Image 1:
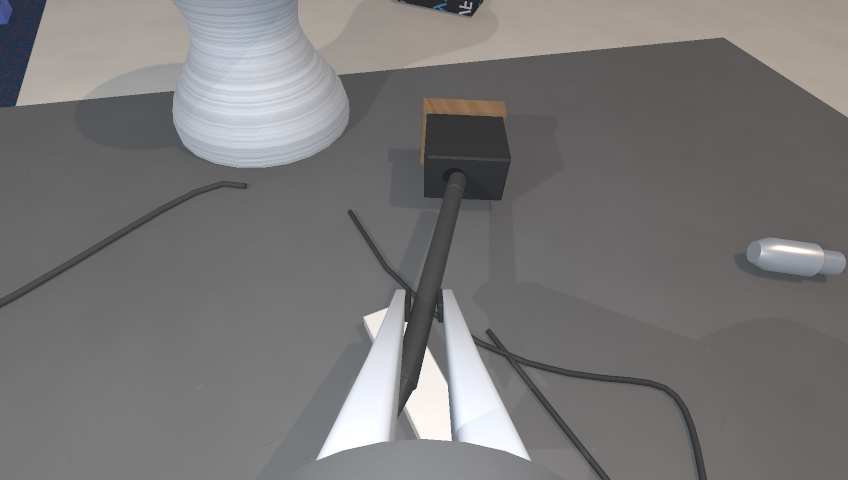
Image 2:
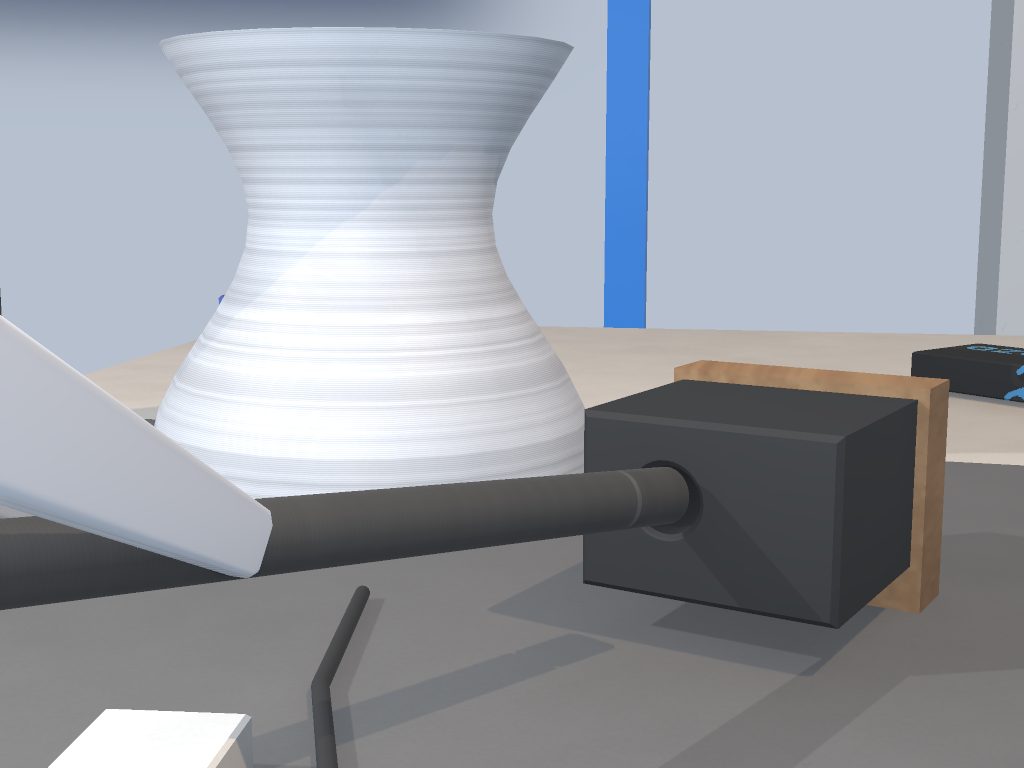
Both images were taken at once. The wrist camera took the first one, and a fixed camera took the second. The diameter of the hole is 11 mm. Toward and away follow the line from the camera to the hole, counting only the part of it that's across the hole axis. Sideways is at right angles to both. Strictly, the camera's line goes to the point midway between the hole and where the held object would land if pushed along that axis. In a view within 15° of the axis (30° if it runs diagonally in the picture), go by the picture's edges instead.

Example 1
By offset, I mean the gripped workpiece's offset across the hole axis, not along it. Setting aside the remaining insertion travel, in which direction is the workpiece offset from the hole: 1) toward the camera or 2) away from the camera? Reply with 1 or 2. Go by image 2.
1

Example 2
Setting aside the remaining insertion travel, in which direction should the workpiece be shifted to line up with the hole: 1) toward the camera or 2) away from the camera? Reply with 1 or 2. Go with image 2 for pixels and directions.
2

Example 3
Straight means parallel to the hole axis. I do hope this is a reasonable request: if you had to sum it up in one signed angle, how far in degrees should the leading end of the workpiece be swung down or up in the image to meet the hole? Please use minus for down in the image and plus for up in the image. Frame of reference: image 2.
+11°

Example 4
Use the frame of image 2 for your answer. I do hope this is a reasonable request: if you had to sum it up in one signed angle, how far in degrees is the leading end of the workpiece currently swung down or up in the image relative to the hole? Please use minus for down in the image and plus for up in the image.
-11°

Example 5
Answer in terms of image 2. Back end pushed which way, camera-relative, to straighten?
Toward the camera.

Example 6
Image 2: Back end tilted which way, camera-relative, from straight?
Away from the camera.
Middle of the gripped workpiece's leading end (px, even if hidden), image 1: (458, 178)
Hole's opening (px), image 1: (454, 177)
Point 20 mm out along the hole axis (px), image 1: (455, 203)
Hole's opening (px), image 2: (665, 500)
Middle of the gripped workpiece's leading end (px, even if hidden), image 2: (669, 494)
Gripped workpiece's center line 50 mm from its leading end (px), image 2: (431, 519)
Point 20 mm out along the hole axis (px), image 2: (604, 529)
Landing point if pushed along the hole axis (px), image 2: (676, 491)
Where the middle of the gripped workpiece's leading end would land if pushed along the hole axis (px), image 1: (457, 175)

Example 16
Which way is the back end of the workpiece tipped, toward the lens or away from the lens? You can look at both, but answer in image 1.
Toward the lens
